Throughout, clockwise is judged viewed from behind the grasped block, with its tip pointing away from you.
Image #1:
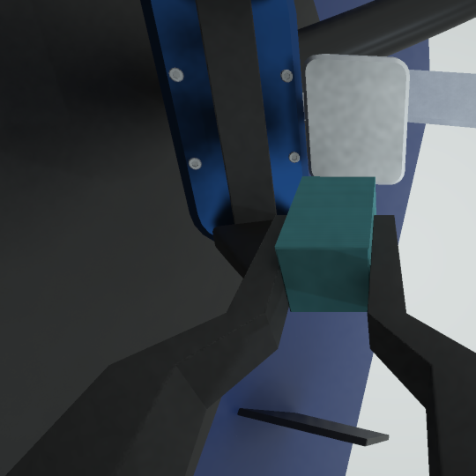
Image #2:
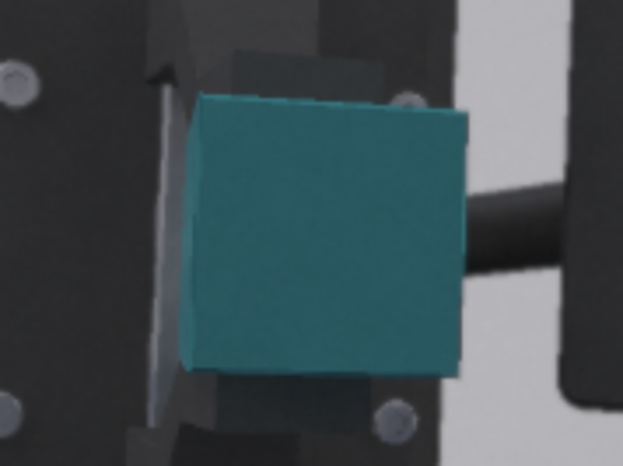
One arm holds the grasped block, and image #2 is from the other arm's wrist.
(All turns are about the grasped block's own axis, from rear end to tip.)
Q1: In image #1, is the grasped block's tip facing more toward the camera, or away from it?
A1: away
